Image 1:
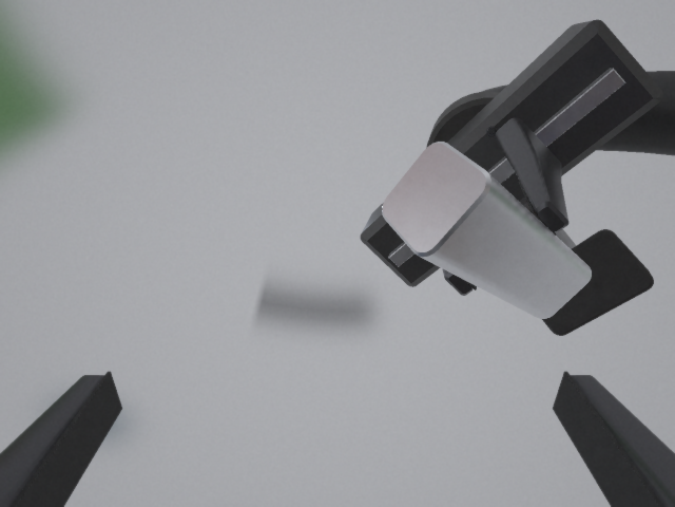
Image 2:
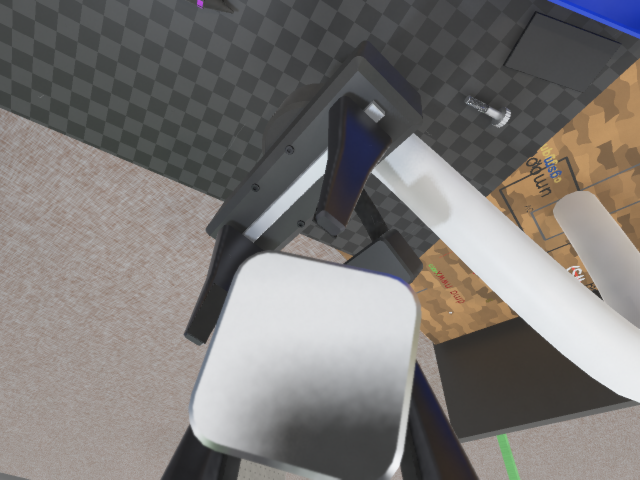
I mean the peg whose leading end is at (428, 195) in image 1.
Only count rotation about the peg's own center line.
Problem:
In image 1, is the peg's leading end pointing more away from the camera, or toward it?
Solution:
toward
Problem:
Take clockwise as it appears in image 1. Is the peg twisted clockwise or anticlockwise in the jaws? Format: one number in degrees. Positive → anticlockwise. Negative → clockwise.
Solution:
14
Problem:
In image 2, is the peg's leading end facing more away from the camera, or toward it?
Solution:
away
